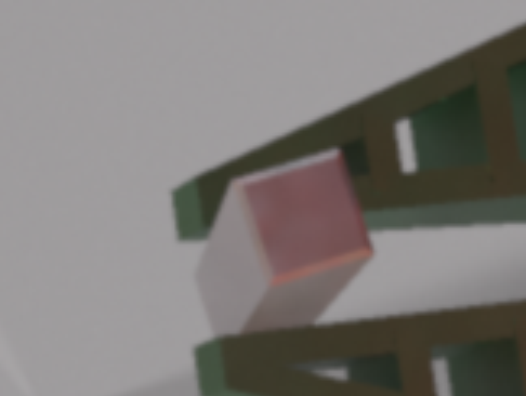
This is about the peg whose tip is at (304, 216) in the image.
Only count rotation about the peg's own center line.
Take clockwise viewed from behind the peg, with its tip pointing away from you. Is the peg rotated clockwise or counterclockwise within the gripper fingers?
clockwise
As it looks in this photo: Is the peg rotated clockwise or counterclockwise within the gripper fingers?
counterclockwise
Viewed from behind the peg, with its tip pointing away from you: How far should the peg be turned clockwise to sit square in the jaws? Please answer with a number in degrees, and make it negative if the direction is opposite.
-10.2
